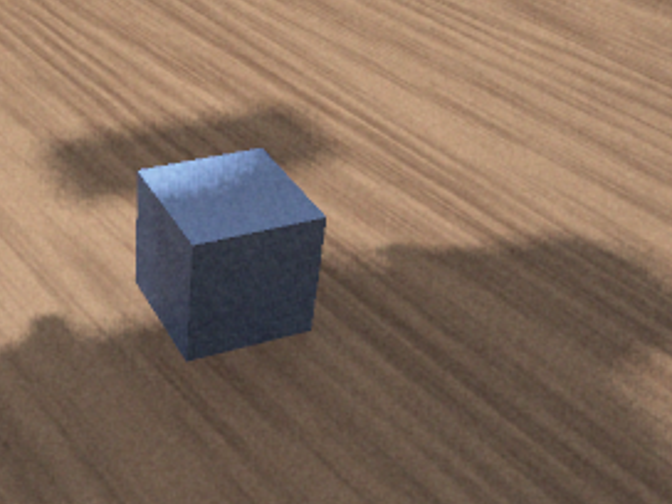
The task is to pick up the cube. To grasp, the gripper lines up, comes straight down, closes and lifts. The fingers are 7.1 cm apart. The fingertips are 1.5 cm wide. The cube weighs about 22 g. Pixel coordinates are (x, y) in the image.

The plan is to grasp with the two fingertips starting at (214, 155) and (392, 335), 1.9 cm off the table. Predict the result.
It's held firmly, and lifts cleanly.
